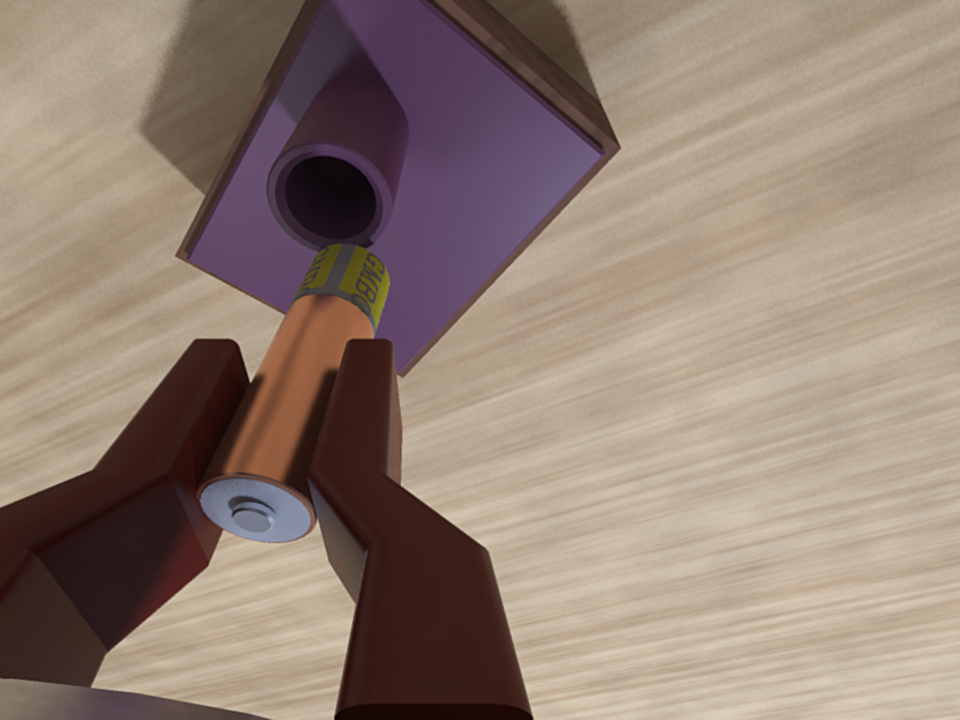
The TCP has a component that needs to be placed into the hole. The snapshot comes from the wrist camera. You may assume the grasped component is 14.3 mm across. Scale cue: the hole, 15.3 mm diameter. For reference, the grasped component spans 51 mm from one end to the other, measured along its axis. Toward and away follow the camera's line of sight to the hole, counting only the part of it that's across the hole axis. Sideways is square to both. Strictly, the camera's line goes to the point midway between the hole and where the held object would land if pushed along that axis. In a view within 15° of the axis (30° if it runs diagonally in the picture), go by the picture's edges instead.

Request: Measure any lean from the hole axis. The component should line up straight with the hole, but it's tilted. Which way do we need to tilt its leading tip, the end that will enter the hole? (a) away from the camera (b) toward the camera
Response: a
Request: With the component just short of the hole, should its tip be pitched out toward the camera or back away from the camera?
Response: Back away from the camera
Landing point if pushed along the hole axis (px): [352, 272]
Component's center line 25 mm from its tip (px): [313, 370]
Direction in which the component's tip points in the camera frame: [0.06, -0.66, 0.75]
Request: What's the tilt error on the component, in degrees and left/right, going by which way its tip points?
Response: 3.3° right
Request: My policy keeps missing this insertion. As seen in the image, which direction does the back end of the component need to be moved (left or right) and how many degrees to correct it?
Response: Right, 3.3 degrees
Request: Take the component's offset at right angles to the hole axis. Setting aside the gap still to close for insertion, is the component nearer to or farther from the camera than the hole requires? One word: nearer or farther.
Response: farther
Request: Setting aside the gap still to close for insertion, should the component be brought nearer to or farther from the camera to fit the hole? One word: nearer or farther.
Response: nearer
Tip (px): [350, 276]
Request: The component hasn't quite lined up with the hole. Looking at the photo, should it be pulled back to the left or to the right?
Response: It should be pulled back to the left.
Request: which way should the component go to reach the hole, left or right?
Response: left
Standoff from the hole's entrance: 2 mm
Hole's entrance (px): [329, 203]
